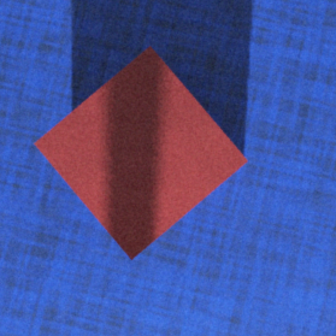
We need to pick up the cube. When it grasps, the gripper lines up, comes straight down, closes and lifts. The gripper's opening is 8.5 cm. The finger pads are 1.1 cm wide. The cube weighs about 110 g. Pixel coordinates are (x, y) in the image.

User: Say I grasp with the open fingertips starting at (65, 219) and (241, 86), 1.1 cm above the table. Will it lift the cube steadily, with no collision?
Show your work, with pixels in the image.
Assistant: Way in: clear.
The fingers overlap it by 3.8 cm from their tips.
Width at the pads: 4.9 cm
Once gripped, the pads press on it head-on.
Weight: about 110 g
Center of mass: (150, 152), 0.1 cm horizontally from the middle of where it's gripped
The pads can hold that.
Answer: Yes.
